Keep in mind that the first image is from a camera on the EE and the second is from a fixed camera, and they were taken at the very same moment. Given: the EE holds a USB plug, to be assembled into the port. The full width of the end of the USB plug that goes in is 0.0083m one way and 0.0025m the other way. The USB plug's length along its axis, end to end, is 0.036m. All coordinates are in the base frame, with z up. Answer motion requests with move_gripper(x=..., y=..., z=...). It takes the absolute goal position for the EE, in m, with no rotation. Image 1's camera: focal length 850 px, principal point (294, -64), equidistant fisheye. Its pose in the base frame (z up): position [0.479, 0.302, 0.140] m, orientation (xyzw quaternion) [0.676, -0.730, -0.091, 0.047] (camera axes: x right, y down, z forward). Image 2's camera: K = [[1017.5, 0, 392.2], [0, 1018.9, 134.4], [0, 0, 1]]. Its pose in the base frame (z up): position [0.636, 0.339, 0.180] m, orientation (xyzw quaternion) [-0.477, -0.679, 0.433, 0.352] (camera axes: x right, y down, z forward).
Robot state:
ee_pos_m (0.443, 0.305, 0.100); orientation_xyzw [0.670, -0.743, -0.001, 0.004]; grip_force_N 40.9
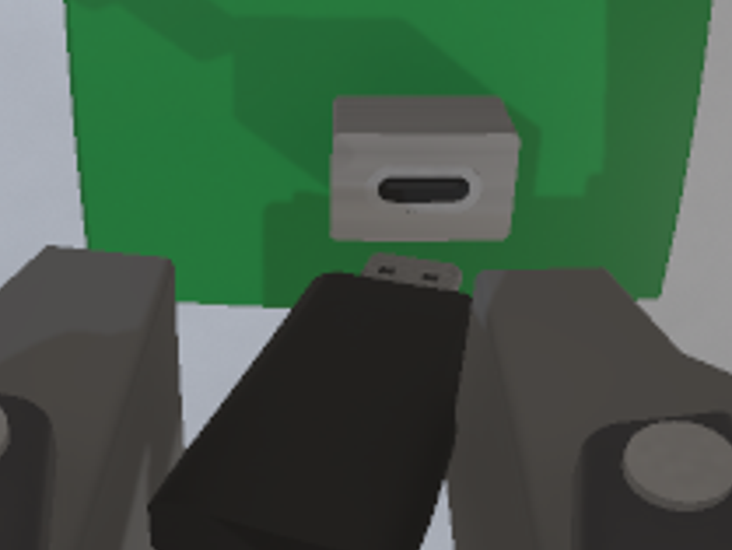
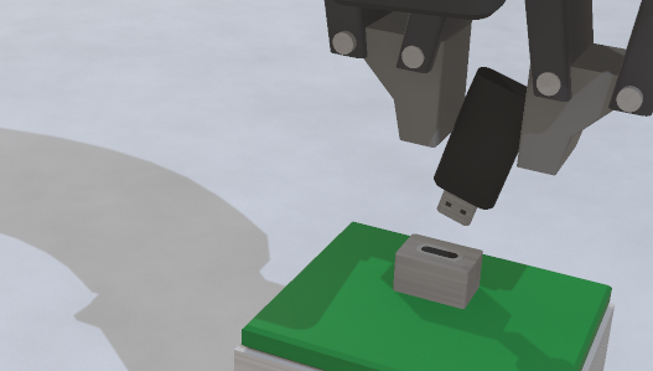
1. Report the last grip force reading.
40.9 N
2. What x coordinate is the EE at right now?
0.443
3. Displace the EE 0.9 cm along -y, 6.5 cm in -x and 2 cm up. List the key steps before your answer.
Now at (0.443, 0.305, 0.100)
Move by (-0.065, -0.009, 0.020)
x: 0.443 - 0.065 = 0.378
y: 0.305 - 0.009 = 0.296
z: 0.100 + 0.020 = 0.120
Final answer: move_gripper(x=0.378, y=0.296, z=0.120)
